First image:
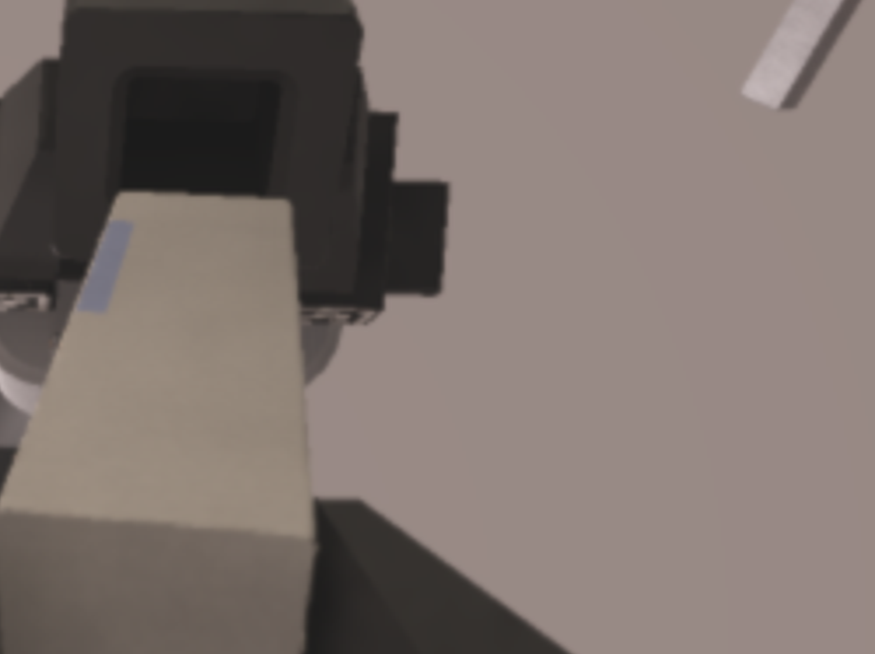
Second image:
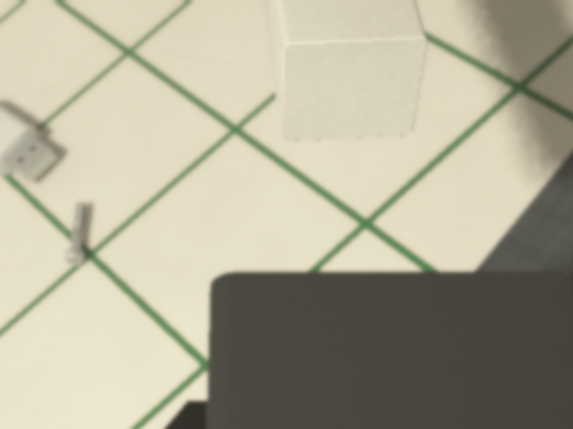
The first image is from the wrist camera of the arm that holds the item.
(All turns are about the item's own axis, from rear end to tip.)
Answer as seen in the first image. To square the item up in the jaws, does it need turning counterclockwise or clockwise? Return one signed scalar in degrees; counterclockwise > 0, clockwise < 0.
+1
